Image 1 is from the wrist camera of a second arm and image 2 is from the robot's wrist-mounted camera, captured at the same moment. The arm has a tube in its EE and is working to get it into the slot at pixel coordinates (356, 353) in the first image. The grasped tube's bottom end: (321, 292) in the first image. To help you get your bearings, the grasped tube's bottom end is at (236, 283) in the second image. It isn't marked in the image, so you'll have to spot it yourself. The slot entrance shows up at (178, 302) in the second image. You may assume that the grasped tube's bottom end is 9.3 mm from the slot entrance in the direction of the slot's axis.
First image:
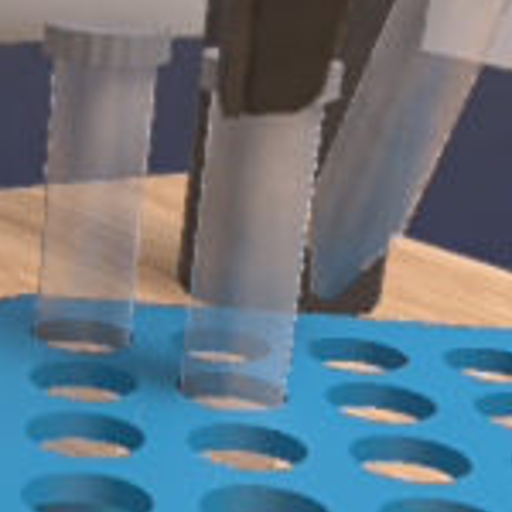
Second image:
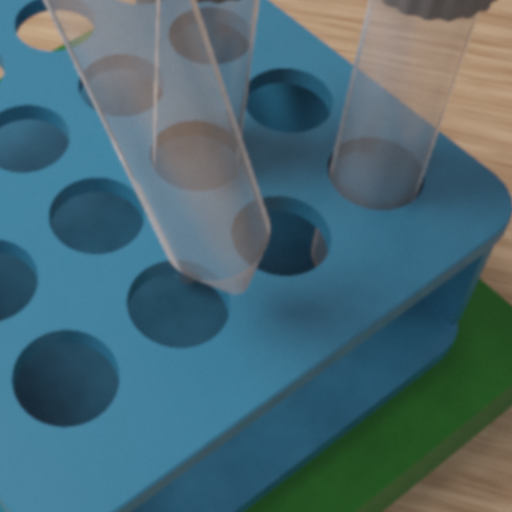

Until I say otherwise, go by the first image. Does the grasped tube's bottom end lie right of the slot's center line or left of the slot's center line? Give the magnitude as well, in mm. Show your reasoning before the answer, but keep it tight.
Tip at (321, 292), slot at (356, 353)
Gap along the axis ≈ 9.3 mm
Pushed straight in, it lands at (314, 339)
Its miss has a component of 43.8 px left
Scale that way ≈ 5.39 px/mm
Offset = 43.8 / 5.39 = 8.1 mm
Answer: Left, 8.1 mm

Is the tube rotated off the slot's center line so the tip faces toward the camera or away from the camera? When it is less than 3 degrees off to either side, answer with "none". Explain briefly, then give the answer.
If it were straight, the tube would be seen about 75° from end-on
It's seen about 69° from end-on
Its upper end leans 75 - 69 = 6° toward the camera, so its tip points away from the camera
Answer: Away

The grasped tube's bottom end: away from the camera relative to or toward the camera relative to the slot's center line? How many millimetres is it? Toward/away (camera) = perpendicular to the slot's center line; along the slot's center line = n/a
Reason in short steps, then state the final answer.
The first image: tip at (321, 292), slot at (356, 353)
The second image: tip at (236, 283), slot at (178, 302)
Let g be the gap along the axis, d the offset away from the first image's camera, and s the offset to the right in the first image
s ≈ -8.1 mm
In the first image it looks 10.6 mm out along the axis: 0.95 g + 0.3 d = 10.6
In the second image it looks 4.2 mm out along the axis: 0.53 g - 0.72 d - 0.44 s = 4.2
Solving: g = 9.3 mm, d = 5.9 mm
Answer: Away, 5.9 mm

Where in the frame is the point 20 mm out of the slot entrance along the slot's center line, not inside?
(372, 250)

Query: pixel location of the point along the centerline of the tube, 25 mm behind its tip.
(374, 173)

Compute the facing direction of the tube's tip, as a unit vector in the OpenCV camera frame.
[-0.29, 0.82, 0.50]

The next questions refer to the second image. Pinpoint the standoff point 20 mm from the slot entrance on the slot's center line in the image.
(182, 240)

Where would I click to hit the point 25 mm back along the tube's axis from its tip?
(204, 203)

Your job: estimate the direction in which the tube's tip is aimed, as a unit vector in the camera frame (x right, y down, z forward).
[0.33, 0.60, 0.73]

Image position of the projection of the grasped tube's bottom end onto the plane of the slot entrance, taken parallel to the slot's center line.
(232, 311)
